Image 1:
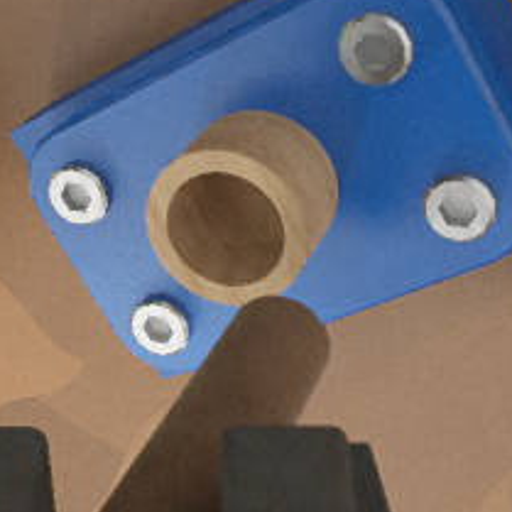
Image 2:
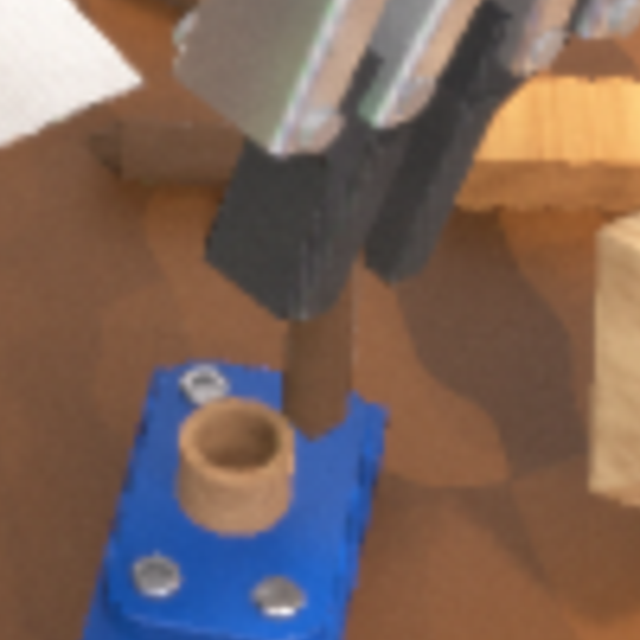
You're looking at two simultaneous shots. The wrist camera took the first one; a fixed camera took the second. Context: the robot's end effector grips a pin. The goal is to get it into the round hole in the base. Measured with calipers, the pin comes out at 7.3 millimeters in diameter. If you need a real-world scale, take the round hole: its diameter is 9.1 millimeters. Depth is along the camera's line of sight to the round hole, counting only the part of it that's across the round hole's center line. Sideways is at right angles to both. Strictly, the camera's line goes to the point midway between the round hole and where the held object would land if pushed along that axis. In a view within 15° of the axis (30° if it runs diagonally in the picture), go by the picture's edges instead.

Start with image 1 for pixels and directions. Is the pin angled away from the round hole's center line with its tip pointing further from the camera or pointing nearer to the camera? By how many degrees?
0°
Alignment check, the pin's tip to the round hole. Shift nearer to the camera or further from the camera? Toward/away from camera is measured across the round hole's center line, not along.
nearer
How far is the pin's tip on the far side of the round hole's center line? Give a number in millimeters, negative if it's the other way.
+2
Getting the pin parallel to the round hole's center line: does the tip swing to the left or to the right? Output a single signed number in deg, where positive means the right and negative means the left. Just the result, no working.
0
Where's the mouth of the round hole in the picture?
(224, 230)
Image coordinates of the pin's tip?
(298, 311)
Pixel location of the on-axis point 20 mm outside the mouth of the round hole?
(109, 373)
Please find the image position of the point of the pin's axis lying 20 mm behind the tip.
(200, 472)
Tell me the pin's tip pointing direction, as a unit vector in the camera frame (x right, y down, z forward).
[0.35, -0.44, 0.83]
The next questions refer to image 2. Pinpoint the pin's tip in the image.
(311, 434)
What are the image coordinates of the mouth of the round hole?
(237, 440)
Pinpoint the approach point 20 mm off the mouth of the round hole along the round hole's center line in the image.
(247, 309)
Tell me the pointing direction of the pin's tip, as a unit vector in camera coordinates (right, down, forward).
[-0.01, 0.69, 0.72]
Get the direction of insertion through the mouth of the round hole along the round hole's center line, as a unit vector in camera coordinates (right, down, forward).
[-0.01, 0.69, 0.72]
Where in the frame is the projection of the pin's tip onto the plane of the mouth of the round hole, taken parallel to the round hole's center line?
(311, 438)
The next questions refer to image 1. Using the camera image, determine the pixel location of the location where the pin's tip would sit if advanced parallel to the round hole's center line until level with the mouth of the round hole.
(300, 308)
